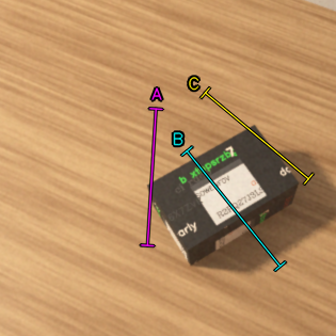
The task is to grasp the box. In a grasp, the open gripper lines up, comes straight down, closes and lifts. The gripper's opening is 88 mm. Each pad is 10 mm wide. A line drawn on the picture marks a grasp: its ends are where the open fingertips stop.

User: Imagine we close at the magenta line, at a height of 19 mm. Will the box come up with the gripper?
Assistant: No.
